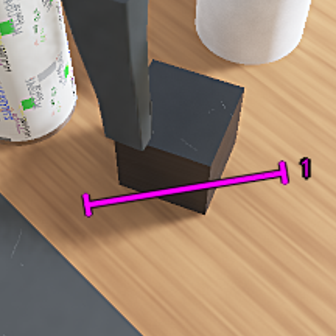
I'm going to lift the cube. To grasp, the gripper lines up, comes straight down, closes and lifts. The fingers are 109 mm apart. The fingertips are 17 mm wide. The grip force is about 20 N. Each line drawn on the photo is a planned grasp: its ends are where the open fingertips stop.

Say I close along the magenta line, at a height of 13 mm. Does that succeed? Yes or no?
No
